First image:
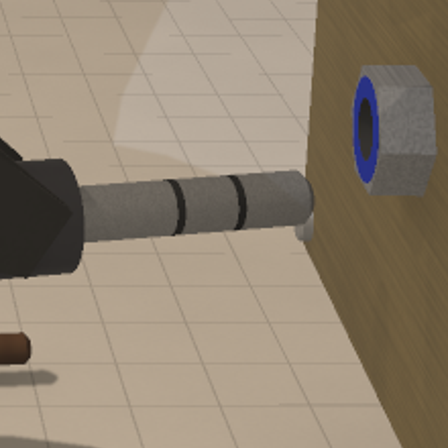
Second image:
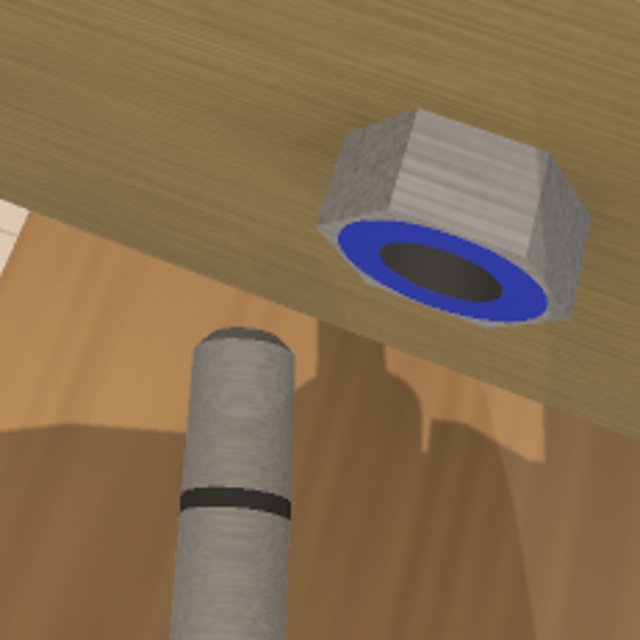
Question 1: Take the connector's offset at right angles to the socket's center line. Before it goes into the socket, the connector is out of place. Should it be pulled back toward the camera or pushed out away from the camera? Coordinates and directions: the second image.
Pulled back

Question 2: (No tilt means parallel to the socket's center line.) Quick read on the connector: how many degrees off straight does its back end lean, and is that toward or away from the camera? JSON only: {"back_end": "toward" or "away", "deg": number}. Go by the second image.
{"back_end": "toward", "deg": 2}

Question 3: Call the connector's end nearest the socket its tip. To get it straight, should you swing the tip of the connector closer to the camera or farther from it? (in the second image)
closer

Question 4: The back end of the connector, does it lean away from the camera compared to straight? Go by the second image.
No

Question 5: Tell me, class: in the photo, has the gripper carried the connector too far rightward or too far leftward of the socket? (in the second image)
It has carried it too far leftward.

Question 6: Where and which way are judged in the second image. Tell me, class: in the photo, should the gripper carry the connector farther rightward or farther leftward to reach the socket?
It should carry it farther rightward.

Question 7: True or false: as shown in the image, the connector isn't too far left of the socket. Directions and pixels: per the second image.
False

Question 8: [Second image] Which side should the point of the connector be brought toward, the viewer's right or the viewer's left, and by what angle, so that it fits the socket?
The viewer's right, 16°

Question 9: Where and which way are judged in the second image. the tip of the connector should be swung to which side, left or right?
right
